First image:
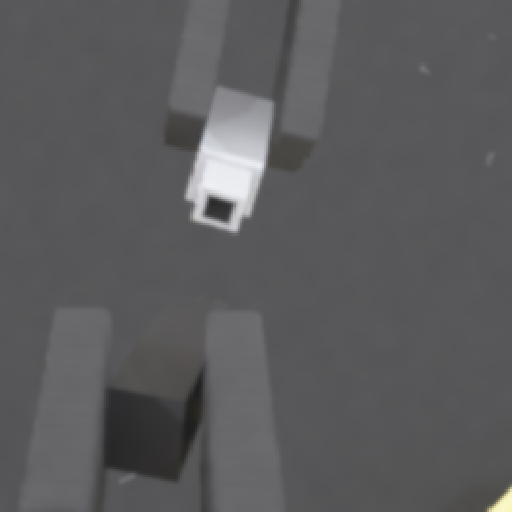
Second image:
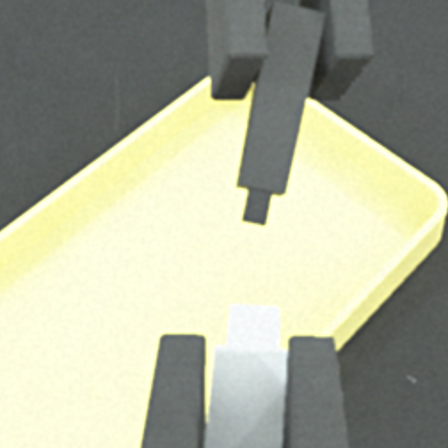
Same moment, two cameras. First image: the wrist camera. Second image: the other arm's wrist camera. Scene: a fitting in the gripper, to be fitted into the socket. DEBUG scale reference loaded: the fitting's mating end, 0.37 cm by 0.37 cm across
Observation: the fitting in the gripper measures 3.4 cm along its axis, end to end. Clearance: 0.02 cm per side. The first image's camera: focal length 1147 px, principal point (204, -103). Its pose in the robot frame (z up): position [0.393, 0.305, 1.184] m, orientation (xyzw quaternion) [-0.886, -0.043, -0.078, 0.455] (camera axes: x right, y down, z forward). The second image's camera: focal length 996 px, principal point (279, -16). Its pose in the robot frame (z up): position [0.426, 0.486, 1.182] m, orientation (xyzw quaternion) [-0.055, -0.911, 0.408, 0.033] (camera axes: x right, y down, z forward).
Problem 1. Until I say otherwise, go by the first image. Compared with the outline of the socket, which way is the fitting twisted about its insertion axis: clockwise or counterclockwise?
It's twisted counterclockwise.
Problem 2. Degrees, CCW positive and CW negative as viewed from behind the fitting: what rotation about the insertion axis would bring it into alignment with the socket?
-11°
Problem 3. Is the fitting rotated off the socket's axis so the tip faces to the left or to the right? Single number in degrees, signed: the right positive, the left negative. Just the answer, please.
7
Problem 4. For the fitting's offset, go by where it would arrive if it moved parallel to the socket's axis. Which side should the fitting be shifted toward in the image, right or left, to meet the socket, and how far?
Left, 1.3 mm
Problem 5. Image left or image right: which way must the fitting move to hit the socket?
Image left
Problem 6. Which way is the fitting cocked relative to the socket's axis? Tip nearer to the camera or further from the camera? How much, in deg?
further, 20 degrees
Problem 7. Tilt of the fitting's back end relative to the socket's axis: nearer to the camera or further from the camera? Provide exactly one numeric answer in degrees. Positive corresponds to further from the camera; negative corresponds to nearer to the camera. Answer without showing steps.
-20
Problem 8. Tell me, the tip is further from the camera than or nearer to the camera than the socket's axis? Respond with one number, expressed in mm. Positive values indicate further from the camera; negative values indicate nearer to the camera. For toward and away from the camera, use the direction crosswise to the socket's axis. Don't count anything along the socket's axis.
4.7
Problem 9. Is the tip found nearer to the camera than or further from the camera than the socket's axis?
further
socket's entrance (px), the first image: (218, 209)
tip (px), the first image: (206, 311)
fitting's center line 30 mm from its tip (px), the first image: (151, 415)
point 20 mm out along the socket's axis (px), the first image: (197, 307)
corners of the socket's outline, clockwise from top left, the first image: (208, 194), (235, 202), (229, 224), (201, 216)
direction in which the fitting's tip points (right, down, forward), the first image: [0.20, -0.02, 0.98]
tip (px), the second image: (253, 224)
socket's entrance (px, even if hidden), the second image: (255, 312)
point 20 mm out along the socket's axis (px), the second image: (265, 182)
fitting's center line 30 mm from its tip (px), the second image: (290, 38)
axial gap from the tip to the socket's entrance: 15.2 mm
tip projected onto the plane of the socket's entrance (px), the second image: (245, 322)
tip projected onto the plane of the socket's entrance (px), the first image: (222, 237)
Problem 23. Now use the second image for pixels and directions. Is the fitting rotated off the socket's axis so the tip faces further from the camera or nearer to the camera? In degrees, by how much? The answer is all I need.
further, 20 degrees
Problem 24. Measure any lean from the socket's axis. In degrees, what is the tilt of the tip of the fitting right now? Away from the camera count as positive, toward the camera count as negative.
+20°
